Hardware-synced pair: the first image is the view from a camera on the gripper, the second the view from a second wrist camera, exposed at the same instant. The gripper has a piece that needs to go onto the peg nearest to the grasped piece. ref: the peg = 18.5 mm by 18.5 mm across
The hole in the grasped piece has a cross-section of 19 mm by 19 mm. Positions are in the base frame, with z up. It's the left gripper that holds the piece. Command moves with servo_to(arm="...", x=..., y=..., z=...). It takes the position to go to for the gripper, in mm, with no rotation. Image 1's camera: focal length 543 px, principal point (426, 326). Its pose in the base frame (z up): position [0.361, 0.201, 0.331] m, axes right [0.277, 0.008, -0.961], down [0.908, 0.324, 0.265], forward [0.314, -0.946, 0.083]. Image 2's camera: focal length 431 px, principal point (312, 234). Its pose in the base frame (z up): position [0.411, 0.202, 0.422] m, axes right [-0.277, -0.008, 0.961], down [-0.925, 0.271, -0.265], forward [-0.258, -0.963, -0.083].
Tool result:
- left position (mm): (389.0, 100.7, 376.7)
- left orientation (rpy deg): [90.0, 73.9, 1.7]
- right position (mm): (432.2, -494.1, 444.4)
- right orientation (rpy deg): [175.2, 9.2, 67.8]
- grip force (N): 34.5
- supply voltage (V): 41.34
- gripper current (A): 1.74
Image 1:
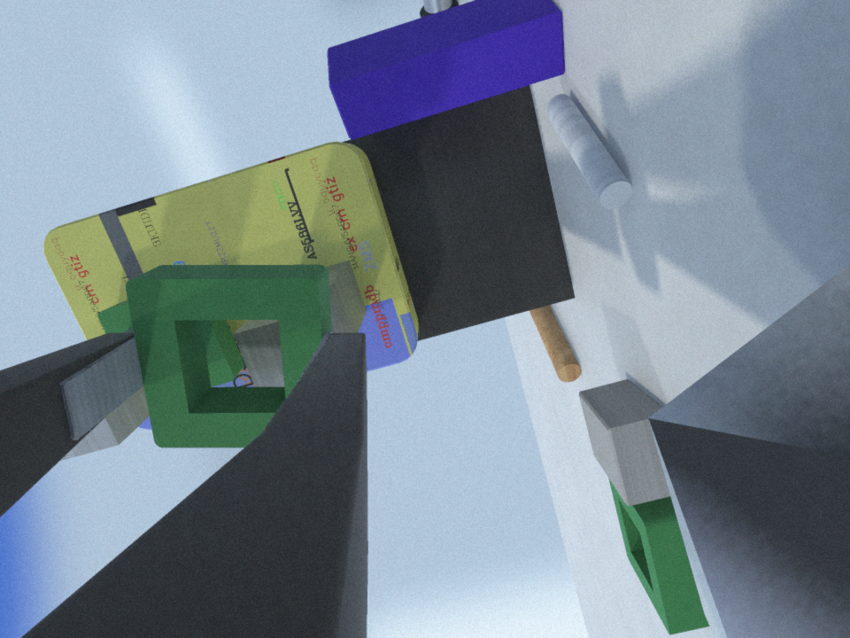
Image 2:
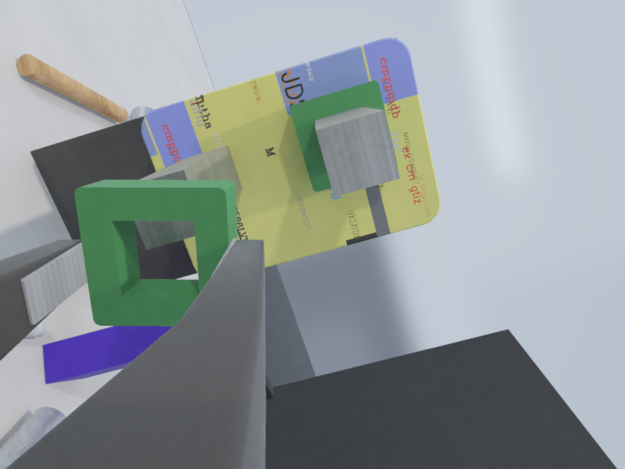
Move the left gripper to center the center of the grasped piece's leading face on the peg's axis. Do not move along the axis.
servo_to(arm="left", x=396.9, y=100.9, z=374.3)
